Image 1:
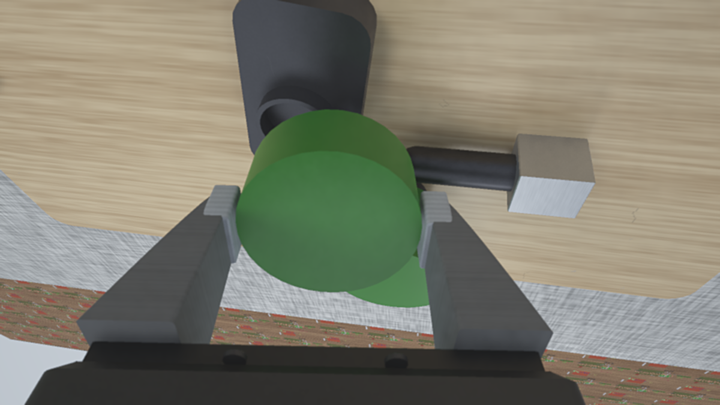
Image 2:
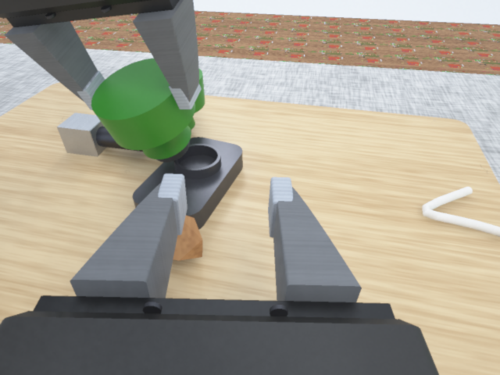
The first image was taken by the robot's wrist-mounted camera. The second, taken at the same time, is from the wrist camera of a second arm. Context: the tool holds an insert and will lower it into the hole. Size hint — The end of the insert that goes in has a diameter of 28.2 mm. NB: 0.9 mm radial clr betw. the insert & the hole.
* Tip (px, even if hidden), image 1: (336, 141)
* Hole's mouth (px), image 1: (294, 130)
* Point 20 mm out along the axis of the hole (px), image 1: (282, 166)
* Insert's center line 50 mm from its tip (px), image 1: (330, 219)
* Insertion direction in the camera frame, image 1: [0.17, -0.80, 0.58]
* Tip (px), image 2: (171, 148)
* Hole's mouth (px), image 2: (197, 156)
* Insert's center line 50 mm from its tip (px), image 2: (139, 93)
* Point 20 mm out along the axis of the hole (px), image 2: (194, 132)
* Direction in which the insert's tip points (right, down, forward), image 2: [0.22, 0.59, 0.77]
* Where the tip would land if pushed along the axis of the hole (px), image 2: (172, 153)
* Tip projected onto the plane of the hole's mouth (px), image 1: (338, 133)

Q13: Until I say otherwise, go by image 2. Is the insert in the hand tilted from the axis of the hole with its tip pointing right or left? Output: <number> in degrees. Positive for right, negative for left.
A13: 16

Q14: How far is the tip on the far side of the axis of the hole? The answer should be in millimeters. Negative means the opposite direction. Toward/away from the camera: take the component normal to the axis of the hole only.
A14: 7.6

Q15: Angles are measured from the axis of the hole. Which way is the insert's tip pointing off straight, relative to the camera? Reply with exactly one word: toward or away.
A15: away

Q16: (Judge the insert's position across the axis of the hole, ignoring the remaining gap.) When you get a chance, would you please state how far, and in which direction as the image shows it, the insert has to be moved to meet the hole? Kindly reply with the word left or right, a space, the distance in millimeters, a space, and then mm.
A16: right 17.4 mm

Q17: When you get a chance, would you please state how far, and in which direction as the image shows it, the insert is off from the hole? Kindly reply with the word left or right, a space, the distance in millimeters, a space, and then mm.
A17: left 17.4 mm

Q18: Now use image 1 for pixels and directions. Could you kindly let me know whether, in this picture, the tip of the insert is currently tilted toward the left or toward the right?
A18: The tip is tilted toward the left.

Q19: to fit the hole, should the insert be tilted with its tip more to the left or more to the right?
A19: right

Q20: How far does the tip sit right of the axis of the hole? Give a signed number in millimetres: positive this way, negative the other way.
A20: 17.7

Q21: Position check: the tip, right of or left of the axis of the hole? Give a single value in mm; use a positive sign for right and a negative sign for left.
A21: 17.7
